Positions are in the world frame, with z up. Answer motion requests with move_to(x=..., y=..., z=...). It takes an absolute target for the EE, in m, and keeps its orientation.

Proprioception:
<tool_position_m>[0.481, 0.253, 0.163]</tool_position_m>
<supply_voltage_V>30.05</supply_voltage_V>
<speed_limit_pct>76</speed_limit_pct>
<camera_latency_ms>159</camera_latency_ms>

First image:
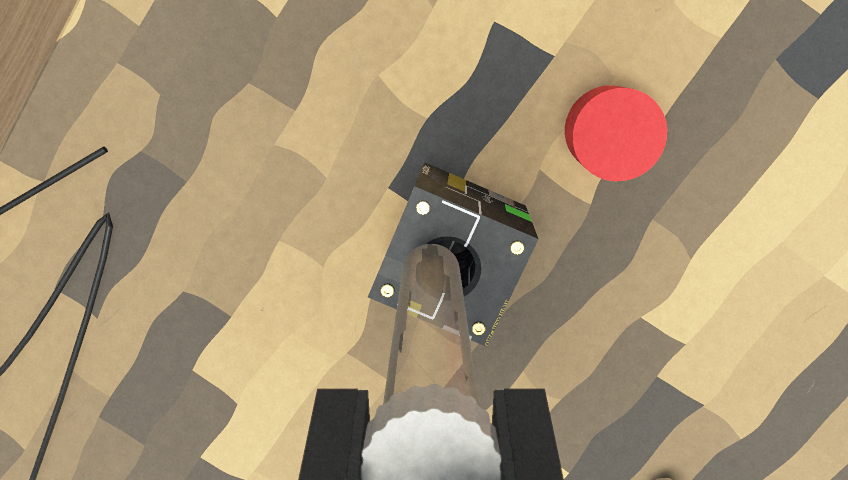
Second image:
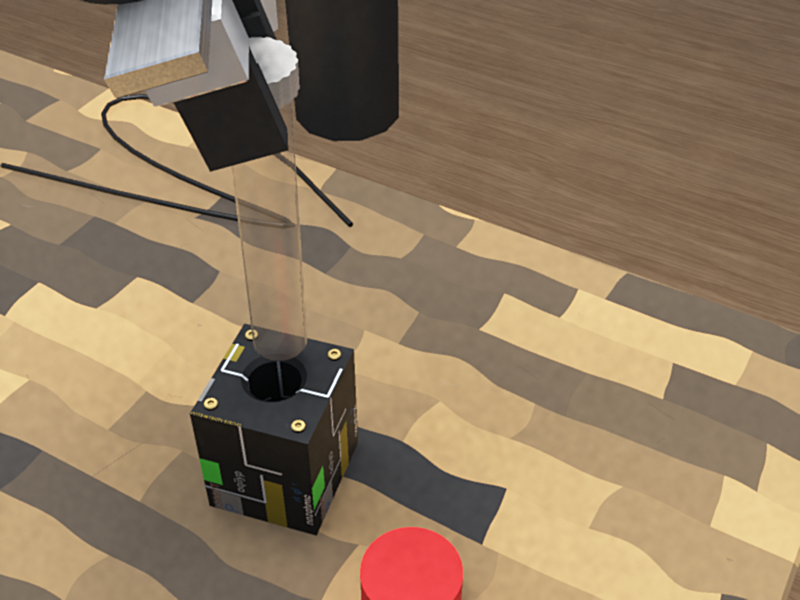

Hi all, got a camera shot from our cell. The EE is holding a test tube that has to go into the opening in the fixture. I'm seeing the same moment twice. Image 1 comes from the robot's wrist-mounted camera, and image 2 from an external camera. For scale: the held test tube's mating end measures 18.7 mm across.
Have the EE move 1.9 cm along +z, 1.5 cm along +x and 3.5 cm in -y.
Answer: move_to(x=0.496, y=0.218, z=0.182)
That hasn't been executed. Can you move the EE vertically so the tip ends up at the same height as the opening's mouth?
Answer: move_to(x=0.481, y=0.253, z=0.151)
